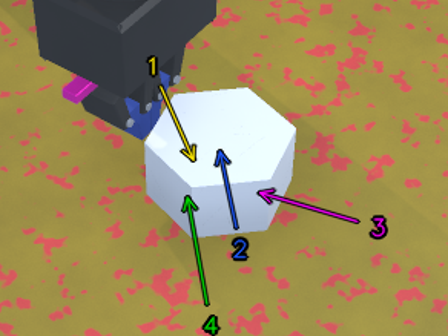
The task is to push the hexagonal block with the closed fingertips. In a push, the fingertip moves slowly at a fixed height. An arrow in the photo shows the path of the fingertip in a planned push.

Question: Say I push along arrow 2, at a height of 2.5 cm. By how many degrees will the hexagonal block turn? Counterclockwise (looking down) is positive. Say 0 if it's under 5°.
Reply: 0
